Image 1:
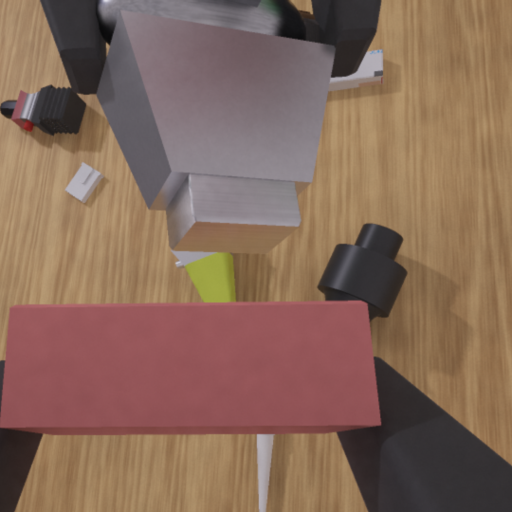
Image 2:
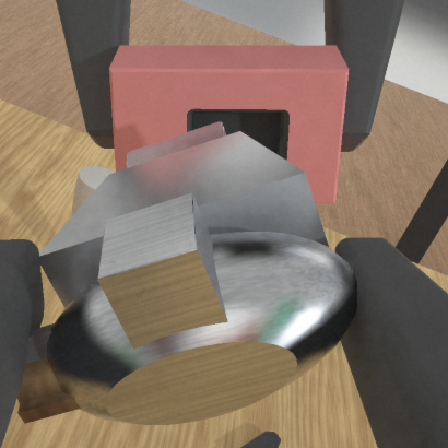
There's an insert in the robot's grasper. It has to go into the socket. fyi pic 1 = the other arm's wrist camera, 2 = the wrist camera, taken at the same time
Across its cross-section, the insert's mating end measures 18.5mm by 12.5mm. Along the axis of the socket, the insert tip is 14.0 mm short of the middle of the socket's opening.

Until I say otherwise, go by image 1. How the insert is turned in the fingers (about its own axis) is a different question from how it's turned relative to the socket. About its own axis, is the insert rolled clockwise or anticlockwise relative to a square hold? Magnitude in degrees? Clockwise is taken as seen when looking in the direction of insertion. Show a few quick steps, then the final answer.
Across its tip, its midline runs from [183, 237] to [282, 241]
Square in the fingers, that would run from [180, 244] to [287, 234]
So it's rolled about 19° anticlockwise
Answer: anticlockwise, 19°
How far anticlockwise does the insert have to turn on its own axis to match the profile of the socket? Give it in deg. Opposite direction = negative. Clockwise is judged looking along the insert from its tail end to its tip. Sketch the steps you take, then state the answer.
Across its tip, its midline runs from [183, 237] to [282, 241]
Matched to the socket, that would run from [180, 244] to [287, 234]
So it's rolled about 19° anticlockwise
Answer: -19
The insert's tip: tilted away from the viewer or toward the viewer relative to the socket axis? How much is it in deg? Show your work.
Tip at [234, 239]
30 mm back along its center line: [213, 85]
If it were straight, that would be at [227, 82]
The difference has a component of 1.6 px away from the viewer
At about 3.48 px/mm, that's 1.6 / 3.48 = 0.5 mm
Its tail end leans asin(0.5 / 30) = 1° that way, so its tip points toward the viewer
Answer: toward, 1°
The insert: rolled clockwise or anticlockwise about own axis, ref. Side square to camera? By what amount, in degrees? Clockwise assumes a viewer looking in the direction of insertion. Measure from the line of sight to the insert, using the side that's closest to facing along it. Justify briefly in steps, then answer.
Across its tip, its midline runs from [183, 237] to [282, 241]
Square to the camera, that would run from [180, 246] to [288, 231]
So it's rolled about 26° anticlockwise
Answer: anticlockwise, 26°
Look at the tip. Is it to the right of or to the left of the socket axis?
right
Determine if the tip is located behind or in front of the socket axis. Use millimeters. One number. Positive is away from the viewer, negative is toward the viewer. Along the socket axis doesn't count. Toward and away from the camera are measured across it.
-2.0
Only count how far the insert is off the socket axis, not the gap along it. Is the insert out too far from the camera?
No
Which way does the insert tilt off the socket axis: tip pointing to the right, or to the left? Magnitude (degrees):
right, 5°
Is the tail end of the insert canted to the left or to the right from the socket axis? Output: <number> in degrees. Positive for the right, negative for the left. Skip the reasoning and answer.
-5
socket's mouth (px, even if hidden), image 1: [172, 327]
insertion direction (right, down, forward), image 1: [0.00, 0.95, -0.31]
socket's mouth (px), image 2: [237, 142]
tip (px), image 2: [185, 163]
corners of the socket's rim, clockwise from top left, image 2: [191, 113], [285, 114], [281, 170], [191, 169]
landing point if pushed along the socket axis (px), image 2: [188, 131]
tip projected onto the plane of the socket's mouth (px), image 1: [237, 323]
